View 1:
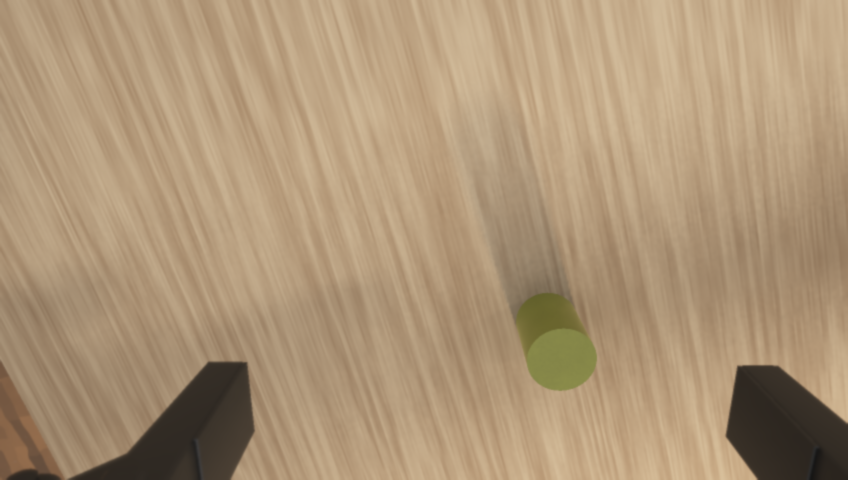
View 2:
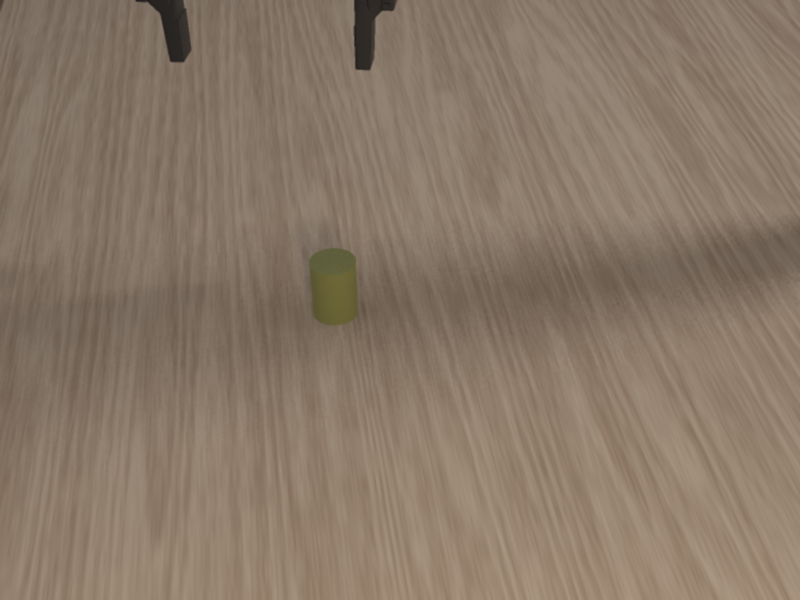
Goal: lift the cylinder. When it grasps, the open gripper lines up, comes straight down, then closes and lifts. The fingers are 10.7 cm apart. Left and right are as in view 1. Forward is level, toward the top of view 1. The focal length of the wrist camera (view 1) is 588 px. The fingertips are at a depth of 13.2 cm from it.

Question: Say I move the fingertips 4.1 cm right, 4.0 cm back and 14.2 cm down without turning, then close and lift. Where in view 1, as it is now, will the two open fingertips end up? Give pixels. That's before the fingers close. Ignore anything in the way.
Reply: (436, 308) and (664, 309)

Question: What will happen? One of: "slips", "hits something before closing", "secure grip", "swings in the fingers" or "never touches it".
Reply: secure grip
